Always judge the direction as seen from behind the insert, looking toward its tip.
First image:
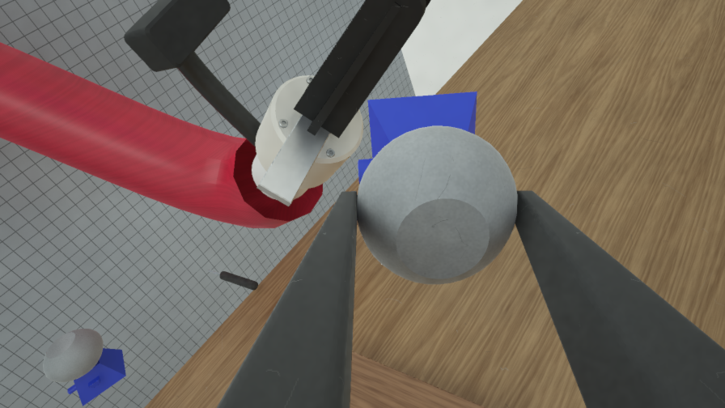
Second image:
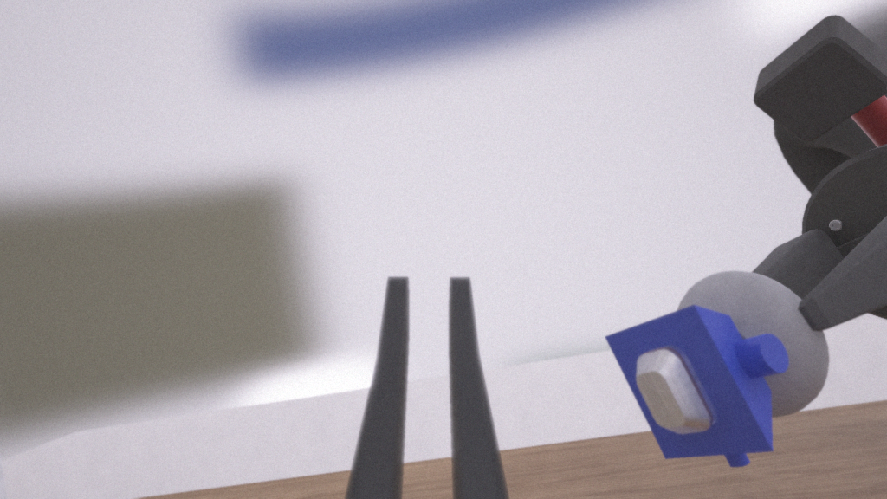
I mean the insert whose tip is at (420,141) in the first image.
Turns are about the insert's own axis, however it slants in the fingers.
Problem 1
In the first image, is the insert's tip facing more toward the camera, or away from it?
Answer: Away

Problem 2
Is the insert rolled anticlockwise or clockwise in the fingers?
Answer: Anticlockwise
